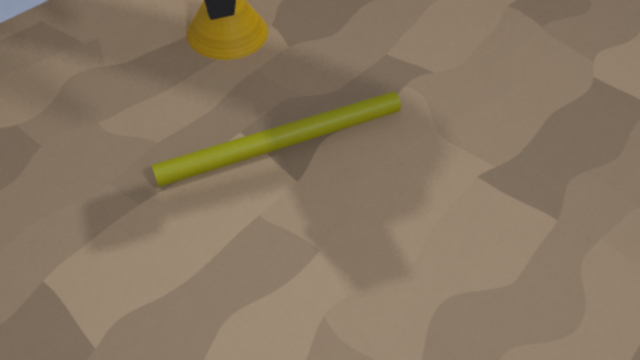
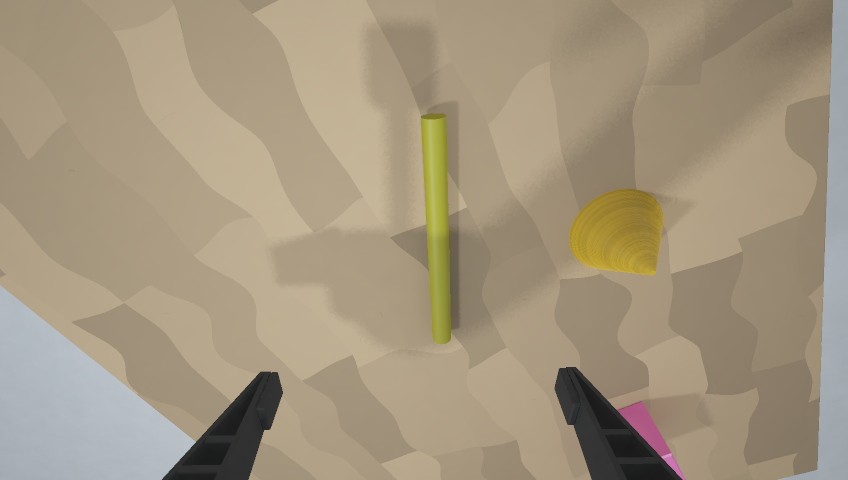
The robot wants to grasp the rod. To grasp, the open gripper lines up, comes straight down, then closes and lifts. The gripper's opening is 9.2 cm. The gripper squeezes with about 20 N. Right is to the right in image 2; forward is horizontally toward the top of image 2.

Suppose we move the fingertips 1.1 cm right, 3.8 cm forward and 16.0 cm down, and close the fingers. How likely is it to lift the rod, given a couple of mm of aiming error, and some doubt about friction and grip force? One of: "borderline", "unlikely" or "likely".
borderline

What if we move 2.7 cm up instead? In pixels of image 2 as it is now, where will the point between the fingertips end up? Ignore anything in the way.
(420, 457)
